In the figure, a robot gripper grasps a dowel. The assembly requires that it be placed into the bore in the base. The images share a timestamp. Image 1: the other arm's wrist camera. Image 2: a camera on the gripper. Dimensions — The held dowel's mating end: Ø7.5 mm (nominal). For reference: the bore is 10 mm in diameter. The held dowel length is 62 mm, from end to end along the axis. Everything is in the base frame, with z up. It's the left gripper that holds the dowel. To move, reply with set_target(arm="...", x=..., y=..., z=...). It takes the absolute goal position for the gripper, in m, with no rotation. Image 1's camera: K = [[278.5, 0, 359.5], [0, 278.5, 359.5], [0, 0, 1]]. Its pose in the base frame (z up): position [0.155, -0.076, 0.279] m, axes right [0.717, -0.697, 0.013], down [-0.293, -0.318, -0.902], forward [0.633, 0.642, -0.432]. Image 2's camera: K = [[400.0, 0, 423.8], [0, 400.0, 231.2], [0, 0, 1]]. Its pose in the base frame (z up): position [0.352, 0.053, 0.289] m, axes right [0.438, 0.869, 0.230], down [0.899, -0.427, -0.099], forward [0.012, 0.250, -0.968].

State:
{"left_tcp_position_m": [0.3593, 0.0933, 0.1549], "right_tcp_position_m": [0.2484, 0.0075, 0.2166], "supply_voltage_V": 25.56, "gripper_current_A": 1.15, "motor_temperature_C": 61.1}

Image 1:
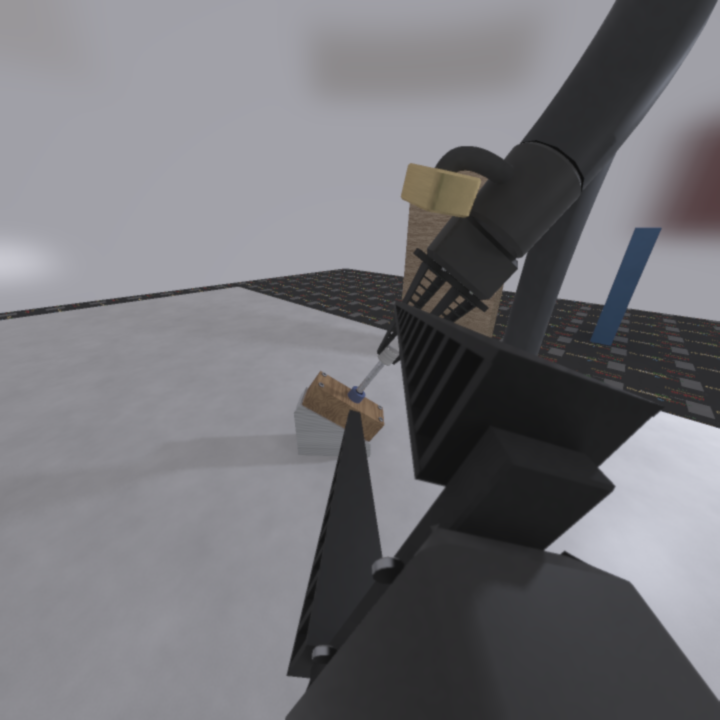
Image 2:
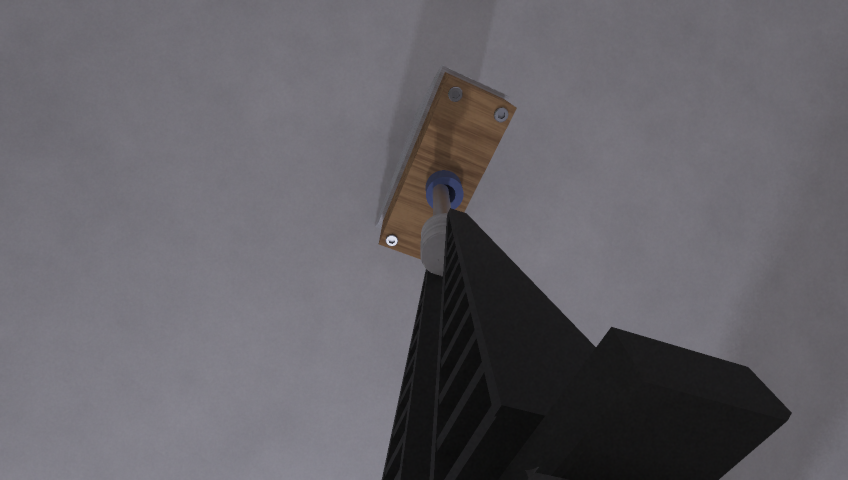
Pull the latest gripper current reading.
1.15 A
